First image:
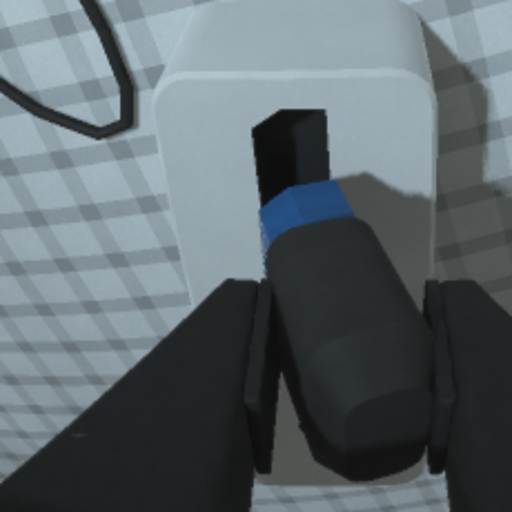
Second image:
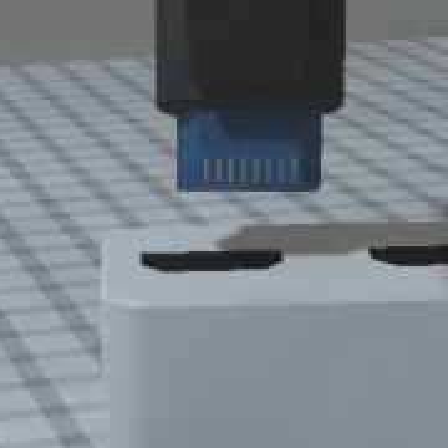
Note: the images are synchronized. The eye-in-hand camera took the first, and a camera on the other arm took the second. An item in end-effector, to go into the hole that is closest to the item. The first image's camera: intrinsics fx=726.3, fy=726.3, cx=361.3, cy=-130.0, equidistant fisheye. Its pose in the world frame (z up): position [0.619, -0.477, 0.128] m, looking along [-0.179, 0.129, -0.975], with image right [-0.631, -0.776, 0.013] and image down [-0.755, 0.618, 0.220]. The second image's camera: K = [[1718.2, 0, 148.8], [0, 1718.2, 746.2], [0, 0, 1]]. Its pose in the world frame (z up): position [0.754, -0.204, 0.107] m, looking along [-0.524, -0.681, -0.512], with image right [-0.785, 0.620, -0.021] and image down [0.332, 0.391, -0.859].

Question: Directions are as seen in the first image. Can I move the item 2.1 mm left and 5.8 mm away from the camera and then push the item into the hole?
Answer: No. That move goes the wrong way. Swing the item's tail end 18° left, pivoting on its leading end. Turn it 2° counterclockwise, as seen from its tail end. Move the item 2.1 mm left and 5.8 mm toward the camera. Then slide it straight in.
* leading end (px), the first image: (298, 242)
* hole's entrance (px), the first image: (292, 170)
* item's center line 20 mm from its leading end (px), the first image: (337, 333)
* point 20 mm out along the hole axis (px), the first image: (283, 250)
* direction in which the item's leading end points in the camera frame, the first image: [-0.33, -0.22, 0.92]
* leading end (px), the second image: (248, 188)
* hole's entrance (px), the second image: (211, 261)
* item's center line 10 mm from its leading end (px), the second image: (249, 123)
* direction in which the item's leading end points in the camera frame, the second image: [0.00, 0.98, 0.22]
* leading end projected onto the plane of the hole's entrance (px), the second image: (248, 258)
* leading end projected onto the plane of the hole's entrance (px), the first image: (302, 198)
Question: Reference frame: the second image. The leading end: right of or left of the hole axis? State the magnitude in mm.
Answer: right, 6.0 mm
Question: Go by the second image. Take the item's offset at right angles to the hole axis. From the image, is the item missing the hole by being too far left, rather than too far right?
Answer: No
